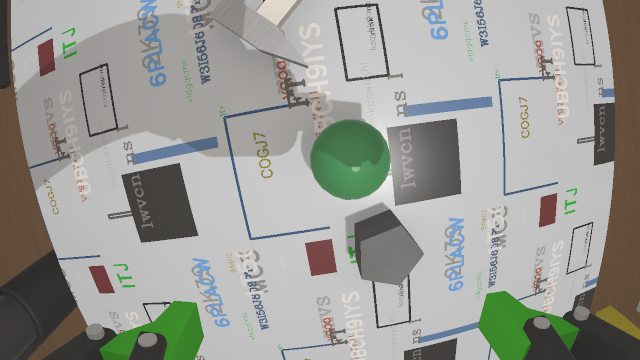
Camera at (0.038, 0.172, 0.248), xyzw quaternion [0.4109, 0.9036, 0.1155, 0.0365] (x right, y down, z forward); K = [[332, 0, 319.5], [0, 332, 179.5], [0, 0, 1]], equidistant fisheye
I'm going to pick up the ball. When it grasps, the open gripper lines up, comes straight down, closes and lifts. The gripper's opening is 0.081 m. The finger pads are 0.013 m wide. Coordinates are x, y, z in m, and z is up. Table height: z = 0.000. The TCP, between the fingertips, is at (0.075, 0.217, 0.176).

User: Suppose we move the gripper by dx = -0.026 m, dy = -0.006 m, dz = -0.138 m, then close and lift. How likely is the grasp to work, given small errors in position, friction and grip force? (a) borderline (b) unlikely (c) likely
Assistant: a

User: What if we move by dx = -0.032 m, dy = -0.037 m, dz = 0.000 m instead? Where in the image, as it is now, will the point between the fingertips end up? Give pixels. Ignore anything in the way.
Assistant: (320, 142)
